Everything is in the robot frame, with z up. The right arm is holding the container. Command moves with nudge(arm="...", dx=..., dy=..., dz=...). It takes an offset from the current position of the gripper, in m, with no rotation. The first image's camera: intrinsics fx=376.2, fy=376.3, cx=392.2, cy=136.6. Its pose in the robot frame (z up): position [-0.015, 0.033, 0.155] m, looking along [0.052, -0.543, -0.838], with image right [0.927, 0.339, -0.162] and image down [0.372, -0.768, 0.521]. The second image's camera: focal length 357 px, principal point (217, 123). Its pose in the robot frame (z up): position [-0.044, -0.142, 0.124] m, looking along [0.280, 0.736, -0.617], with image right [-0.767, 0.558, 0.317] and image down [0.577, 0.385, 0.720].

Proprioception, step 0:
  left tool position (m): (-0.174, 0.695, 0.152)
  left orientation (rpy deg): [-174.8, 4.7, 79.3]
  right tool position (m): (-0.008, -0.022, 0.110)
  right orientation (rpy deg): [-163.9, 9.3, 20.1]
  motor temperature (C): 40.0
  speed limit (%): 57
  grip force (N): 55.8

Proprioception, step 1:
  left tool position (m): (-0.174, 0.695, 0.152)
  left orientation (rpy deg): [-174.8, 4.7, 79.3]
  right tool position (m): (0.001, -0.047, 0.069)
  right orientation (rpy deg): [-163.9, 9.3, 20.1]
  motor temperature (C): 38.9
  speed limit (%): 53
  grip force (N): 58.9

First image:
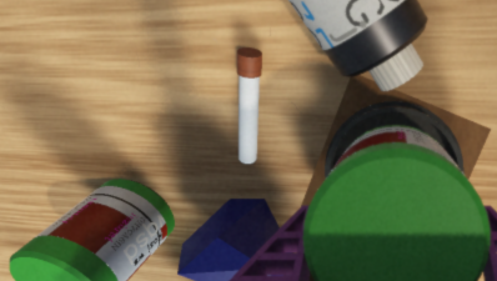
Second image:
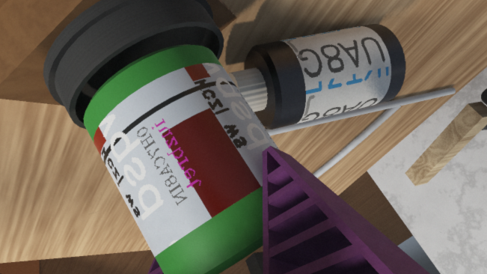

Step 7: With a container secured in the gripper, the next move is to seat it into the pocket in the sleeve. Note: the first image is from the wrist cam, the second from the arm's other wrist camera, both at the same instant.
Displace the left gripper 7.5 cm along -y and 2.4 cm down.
nudge(arm="left", dx=0.000, dy=-0.075, dz=-0.024)

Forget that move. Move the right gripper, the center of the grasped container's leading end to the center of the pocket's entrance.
nudge(arm="right", dx=-0.001, dy=0.001, dz=-0.003)
